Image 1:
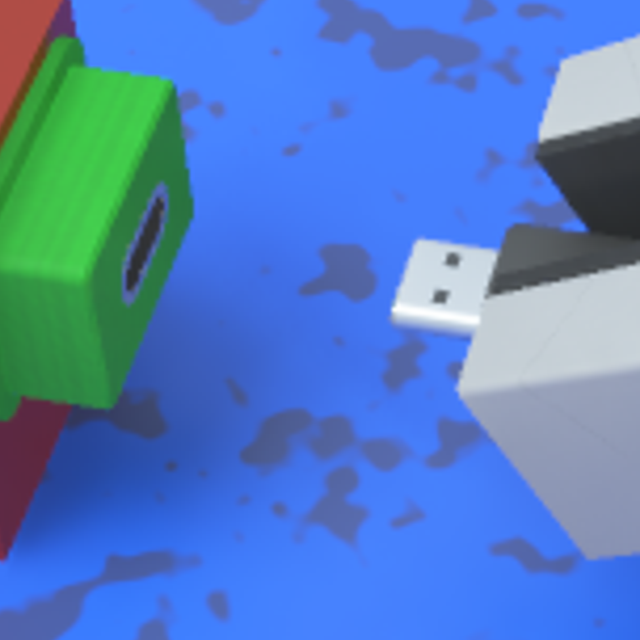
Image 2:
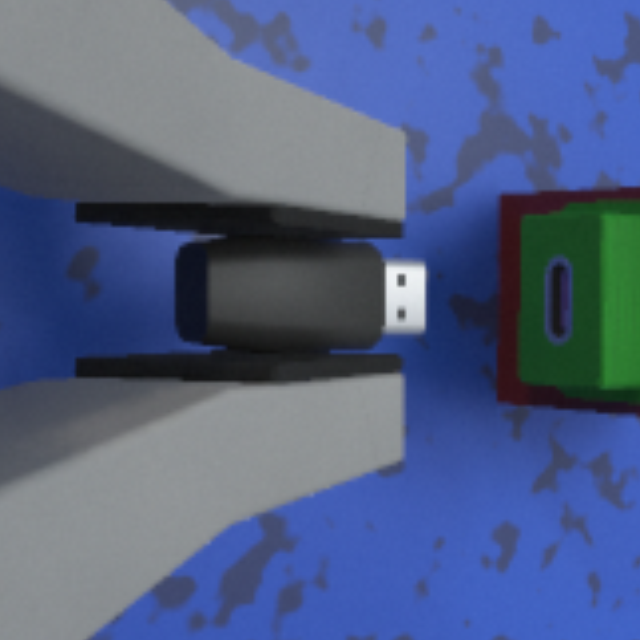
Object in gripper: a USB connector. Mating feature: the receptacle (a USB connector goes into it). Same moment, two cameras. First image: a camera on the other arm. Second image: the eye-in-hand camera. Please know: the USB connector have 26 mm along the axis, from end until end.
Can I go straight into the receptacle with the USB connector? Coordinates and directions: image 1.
Yes. It's lined up and straight, so guide it straight in.
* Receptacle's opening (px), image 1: [144, 243]
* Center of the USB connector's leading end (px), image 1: [403, 283]
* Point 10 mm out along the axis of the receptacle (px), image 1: [274, 263]
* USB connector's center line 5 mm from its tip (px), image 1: [470, 293]
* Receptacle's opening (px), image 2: [559, 300]
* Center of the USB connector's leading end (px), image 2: [420, 297]
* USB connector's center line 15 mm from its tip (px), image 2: [295, 294]
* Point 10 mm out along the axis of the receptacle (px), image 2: [492, 298]
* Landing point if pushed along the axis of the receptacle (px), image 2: [558, 300]
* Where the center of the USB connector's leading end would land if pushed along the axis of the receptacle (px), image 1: [144, 243]
